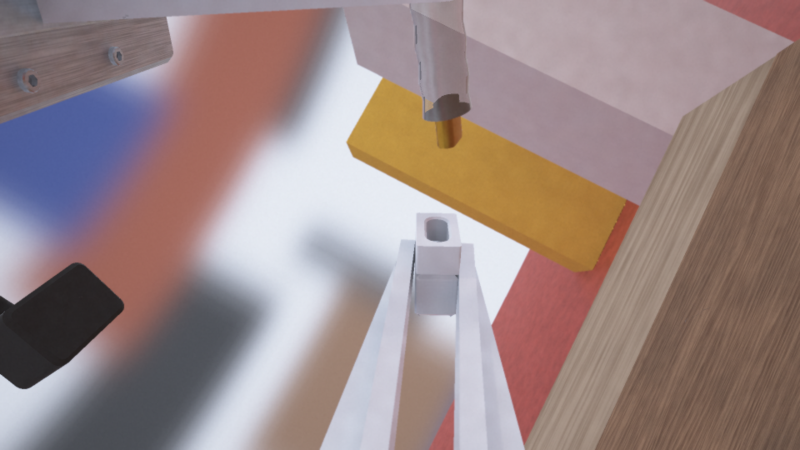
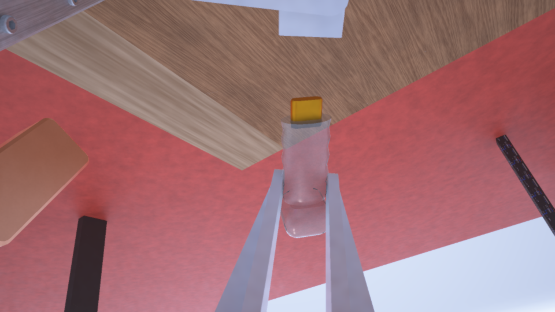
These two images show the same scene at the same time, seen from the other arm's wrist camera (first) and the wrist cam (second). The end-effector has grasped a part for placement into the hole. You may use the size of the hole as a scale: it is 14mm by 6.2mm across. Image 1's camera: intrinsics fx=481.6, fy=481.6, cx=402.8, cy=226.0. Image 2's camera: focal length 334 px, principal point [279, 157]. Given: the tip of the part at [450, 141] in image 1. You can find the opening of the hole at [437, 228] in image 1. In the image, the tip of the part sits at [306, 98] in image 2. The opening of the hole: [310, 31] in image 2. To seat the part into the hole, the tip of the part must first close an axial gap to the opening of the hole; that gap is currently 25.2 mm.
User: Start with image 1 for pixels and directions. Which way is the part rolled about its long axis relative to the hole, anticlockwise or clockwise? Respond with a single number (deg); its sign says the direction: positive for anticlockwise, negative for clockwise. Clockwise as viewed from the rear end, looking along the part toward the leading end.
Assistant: -17
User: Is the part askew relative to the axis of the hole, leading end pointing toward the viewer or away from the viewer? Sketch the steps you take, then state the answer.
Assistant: If it were straight, the part would be seen about 72° from end-on
It's seen about 74° from end-on
Its rear end leans 74 - 72 = 2° away from the viewer, so its leading end points toward the viewer
Answer: Toward
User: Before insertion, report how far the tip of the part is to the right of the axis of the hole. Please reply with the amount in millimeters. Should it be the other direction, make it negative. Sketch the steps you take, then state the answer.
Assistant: Leading end at [450, 141], hole at [437, 228]
Gap along the axis ≈ 25.2 mm
Pushed straight in, it lands at [445, 228]
Its miss has a component of 7.9 px to the right
Scale that way ≈ 3.58 px/mm
Offset = 7.9 / 3.58 = 2.2 mm
Answer: 2.2
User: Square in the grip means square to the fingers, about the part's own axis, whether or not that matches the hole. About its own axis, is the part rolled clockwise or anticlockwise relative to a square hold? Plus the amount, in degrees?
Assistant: Clockwise, 17°
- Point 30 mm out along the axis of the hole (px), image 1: [442, 123]
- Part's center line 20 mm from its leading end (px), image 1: [442, 60]
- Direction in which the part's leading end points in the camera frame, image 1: [0.14, 0.90, 0.42]
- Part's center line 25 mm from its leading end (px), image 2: [305, 157]
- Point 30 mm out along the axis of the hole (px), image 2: [305, 112]
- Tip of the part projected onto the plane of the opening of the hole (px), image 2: [310, 29]
